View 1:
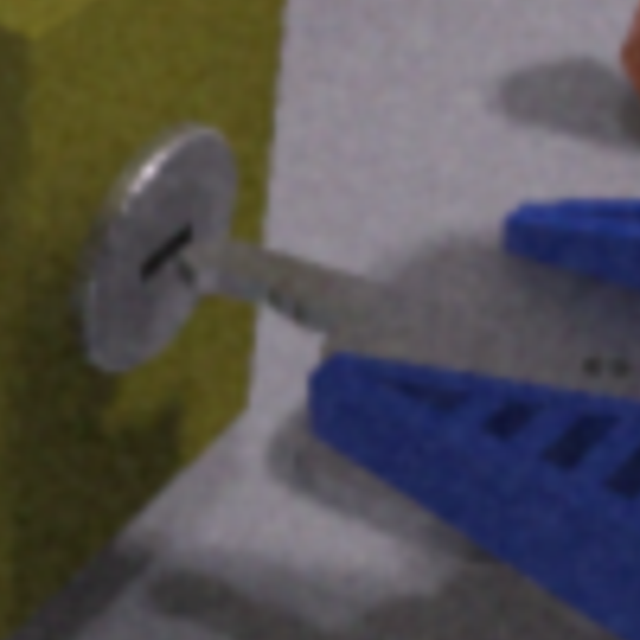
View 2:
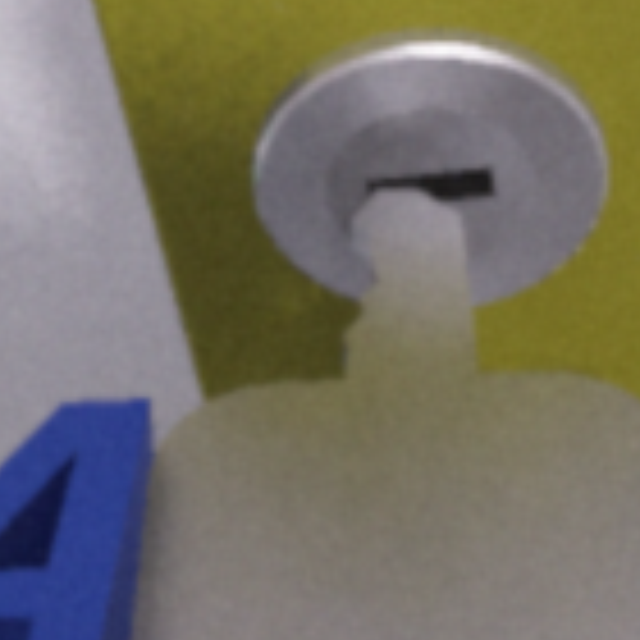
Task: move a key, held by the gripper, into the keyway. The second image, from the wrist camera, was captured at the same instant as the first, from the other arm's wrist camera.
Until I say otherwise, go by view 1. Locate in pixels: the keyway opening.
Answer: (166, 252)

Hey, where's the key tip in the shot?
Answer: (184, 260)

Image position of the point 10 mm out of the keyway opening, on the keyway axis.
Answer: (259, 295)

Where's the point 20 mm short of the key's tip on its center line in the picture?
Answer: (383, 319)

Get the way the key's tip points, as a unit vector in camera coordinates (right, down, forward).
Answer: [-0.87, -0.20, 0.45]

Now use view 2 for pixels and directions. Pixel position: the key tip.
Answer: (397, 204)

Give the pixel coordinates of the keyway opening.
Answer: (431, 188)

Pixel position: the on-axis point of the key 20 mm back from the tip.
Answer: (410, 414)

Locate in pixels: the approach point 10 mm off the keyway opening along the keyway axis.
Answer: (435, 299)

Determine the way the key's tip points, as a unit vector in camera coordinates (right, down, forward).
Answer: [-0.04, -0.44, 0.90]

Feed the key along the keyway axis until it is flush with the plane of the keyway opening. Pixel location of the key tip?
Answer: (396, 170)

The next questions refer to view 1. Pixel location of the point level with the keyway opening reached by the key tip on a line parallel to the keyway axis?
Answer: (154, 246)

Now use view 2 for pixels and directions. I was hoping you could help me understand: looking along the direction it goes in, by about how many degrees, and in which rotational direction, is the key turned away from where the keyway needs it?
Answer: 7° clockwise

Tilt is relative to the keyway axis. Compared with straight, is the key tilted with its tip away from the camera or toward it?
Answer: It's tilted with its tip away from the camera.

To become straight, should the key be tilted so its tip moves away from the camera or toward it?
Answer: It should be tilted so its tip moves toward the camera.

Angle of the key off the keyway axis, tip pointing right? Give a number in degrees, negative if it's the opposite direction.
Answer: -1

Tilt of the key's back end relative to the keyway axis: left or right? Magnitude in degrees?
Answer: 1° right

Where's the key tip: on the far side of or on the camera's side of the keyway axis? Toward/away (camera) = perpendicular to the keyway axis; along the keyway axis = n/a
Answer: Camera's side

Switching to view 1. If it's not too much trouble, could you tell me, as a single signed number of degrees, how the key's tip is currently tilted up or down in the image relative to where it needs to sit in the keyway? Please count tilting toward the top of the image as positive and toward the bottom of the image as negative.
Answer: -7°
